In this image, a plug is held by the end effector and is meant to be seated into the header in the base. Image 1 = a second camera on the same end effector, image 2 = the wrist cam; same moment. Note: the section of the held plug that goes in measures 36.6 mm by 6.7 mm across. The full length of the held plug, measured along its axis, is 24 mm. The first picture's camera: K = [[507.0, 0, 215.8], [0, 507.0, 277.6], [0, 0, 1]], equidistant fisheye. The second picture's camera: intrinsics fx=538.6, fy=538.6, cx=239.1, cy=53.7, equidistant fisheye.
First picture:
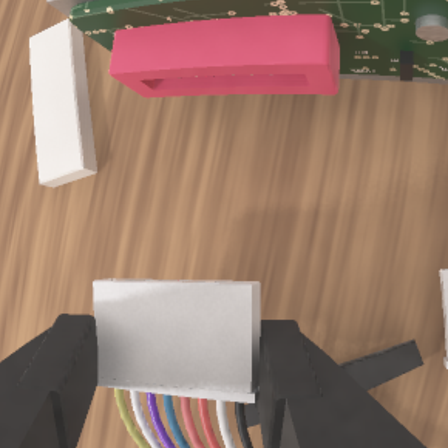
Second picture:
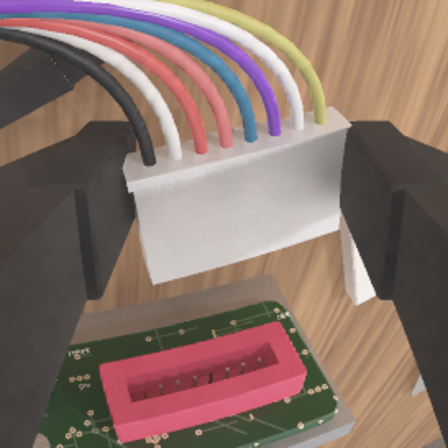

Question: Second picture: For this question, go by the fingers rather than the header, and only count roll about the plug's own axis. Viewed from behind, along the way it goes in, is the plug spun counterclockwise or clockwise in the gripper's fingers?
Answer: counterclockwise
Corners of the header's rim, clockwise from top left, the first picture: (139, 80), (304, 74), (310, 86), (153, 90)
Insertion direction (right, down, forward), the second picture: [-0.07, 0.88, 0.46]
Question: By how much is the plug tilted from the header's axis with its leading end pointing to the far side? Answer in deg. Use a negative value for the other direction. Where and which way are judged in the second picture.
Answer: -2
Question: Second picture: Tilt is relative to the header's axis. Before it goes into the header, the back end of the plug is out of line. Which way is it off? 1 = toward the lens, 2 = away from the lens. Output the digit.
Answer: 2
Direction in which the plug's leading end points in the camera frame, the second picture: [0.04, 0.90, 0.43]
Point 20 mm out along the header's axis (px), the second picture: (204, 329)
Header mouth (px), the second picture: (203, 372)
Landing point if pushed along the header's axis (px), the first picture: (192, 84)
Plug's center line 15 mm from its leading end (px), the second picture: (240, 186)
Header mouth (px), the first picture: (222, 81)
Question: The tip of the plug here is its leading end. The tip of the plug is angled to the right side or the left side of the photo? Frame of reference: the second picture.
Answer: It is angled to the right side.
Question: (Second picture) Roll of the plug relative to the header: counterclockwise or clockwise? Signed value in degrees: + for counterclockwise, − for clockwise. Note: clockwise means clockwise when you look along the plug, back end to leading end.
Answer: -1
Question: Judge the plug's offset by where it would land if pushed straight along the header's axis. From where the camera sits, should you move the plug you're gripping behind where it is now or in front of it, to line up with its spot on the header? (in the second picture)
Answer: In front
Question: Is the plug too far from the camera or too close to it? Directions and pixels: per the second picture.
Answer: Too far from the camera, by 3.8 mm.
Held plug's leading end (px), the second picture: (243, 247)
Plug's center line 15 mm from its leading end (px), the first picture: (174, 349)
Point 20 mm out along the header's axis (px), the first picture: (214, 170)
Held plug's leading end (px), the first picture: (173, 280)
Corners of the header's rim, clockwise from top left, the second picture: (124, 377), (268, 341), (279, 363), (131, 402)
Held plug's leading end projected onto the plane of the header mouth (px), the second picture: (230, 361)
